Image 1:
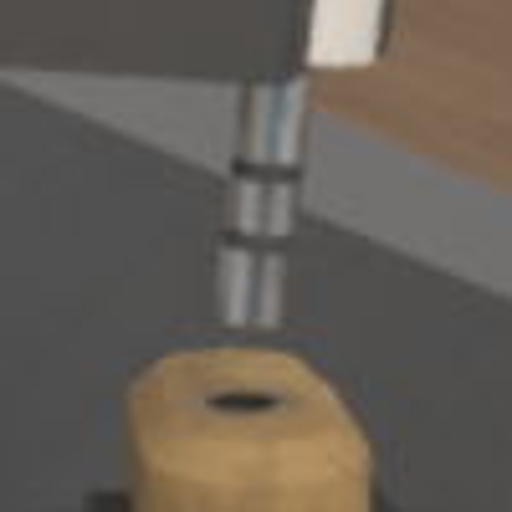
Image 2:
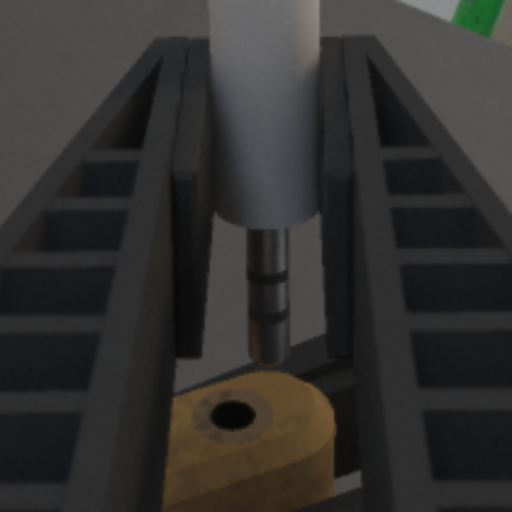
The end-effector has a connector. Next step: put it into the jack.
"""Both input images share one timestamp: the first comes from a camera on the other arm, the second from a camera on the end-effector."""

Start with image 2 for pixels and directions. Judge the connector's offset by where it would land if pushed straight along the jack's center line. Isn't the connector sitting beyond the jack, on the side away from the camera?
Yes
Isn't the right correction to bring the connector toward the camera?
Yes
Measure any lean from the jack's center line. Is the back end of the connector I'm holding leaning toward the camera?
No.
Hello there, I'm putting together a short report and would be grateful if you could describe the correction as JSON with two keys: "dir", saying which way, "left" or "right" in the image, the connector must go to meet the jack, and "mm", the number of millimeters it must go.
{"dir": "left", "mm": 3.1}
